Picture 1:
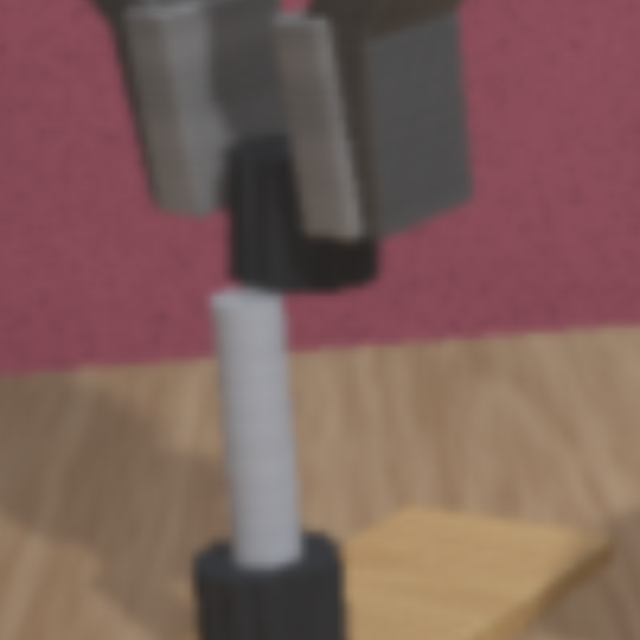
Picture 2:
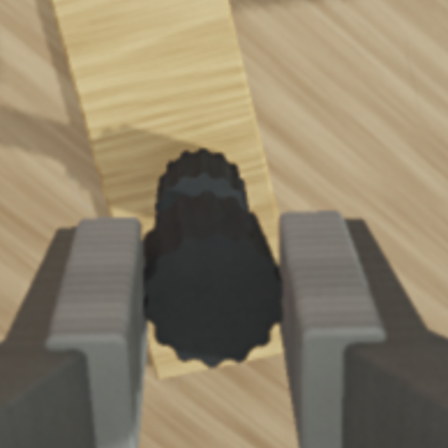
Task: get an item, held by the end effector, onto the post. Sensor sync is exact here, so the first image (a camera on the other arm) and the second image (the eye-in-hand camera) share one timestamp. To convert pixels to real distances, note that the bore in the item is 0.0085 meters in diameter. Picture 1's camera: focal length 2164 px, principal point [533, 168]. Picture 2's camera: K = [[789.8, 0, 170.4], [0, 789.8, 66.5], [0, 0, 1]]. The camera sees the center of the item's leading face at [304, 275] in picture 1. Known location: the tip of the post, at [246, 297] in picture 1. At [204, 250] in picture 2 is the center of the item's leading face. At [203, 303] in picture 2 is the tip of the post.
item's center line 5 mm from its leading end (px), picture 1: [304, 234]
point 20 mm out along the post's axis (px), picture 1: [232, 128]
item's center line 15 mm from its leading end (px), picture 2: [214, 298]
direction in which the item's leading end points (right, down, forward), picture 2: [-0.04, -0.18, 0.98]
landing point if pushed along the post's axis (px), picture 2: [204, 248]
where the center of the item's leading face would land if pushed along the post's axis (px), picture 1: [305, 281]
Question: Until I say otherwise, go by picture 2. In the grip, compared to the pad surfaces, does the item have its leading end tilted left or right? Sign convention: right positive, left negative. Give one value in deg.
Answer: -4
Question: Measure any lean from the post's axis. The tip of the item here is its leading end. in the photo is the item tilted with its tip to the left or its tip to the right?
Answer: left
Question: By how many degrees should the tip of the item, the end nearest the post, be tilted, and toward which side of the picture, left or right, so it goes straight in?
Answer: 4° to the right
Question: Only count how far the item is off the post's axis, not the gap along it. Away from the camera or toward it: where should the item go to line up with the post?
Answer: Away from it
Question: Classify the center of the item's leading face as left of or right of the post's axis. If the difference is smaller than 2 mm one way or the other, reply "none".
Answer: none
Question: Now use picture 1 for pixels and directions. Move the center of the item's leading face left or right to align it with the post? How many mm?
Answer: left, 7.1 mm
